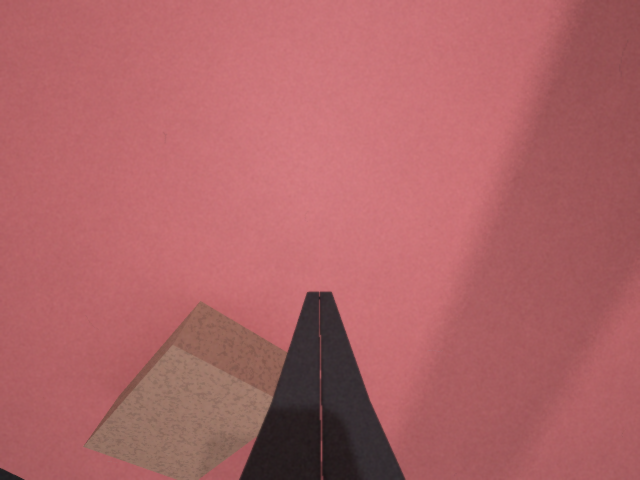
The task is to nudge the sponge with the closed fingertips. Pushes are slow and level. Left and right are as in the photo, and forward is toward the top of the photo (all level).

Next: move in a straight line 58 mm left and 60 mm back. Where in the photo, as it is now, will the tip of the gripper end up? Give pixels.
(210, 388)

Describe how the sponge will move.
It slides along with almost no turn.
